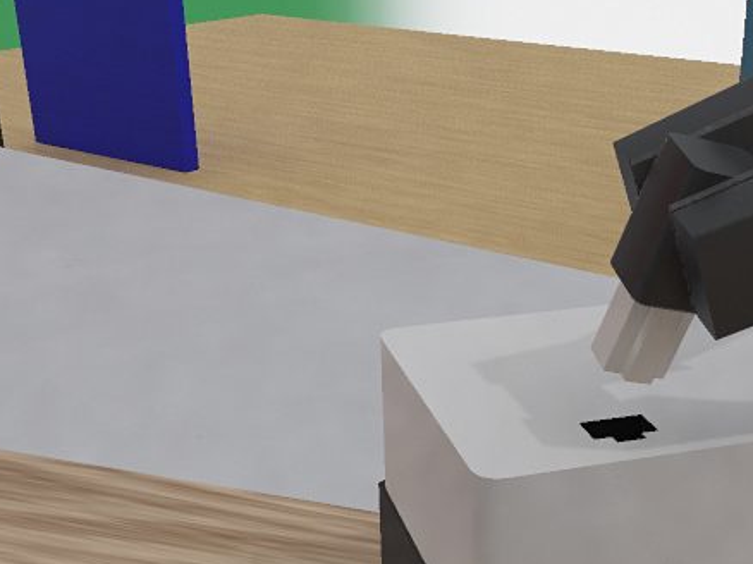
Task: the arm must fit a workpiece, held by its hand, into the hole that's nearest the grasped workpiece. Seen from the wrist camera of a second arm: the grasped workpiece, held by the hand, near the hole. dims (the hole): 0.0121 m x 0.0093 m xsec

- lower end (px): [626, 364]
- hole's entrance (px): [618, 426]
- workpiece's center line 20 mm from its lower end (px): [673, 263]
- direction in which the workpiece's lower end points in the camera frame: [-0.32, 0.78, 0.54]
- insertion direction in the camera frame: [-0.01, 0.90, 0.43]
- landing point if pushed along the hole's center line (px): [622, 430]
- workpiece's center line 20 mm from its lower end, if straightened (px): [632, 249]
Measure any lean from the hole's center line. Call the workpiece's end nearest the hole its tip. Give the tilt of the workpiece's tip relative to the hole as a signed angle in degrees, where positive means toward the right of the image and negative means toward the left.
-19.3°
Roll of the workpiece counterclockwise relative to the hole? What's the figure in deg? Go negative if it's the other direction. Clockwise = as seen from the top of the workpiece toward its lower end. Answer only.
-1.0
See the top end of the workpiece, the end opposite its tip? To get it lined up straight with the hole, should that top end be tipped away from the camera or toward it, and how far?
Away from the camera, 6.8 degrees.
